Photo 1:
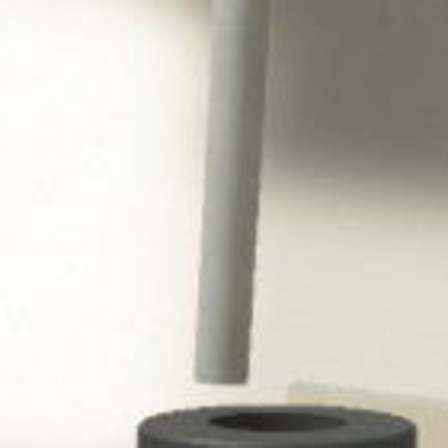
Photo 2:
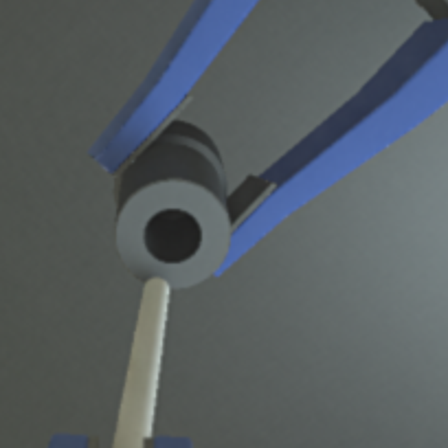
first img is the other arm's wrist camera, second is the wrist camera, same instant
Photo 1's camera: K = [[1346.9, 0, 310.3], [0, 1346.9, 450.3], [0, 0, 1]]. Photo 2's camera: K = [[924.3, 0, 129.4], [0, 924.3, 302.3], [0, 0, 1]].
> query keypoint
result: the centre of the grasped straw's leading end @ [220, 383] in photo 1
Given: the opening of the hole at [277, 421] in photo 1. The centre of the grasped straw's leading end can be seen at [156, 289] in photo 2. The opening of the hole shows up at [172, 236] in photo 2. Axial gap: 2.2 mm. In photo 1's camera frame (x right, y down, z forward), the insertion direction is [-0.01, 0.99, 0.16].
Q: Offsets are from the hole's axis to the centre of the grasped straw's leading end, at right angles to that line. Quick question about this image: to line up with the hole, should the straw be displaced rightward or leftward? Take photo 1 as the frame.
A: It should be displaced rightward.

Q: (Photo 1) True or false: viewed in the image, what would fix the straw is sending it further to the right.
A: True

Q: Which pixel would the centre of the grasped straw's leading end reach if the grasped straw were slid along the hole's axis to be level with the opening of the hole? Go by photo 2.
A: [156, 285]

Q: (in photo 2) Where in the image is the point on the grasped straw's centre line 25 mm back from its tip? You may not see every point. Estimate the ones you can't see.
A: [148, 338]

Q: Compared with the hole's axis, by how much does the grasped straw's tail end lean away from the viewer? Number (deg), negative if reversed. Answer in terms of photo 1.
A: 1.6

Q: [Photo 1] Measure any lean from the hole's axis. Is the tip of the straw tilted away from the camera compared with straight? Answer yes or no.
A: no

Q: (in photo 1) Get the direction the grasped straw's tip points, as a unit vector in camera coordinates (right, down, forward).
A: [-0.07, 0.99, 0.13]

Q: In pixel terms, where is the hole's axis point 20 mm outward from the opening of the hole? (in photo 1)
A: [279, 188]

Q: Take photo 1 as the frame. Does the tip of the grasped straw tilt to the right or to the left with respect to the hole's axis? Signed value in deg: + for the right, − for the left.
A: -3.2

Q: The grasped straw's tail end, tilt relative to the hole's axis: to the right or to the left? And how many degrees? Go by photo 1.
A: 3.2 deg right

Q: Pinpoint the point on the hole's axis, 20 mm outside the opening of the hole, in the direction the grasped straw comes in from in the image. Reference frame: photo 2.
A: [174, 271]

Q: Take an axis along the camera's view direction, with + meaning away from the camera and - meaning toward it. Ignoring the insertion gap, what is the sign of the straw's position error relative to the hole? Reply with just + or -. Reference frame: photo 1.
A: +

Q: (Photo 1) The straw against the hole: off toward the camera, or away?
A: away

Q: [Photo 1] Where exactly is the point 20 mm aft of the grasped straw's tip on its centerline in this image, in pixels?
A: [233, 167]

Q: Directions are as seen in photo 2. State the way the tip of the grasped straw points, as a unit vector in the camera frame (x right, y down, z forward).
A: [0.09, -0.38, 0.92]

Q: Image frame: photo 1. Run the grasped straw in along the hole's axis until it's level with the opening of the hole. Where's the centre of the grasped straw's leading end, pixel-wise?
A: [220, 405]

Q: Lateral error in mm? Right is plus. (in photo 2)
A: -4 mm

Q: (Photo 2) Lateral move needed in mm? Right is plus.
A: 4 mm

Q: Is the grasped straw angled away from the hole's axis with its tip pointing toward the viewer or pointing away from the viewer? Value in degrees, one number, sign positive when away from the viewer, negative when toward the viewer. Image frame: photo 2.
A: 1.2
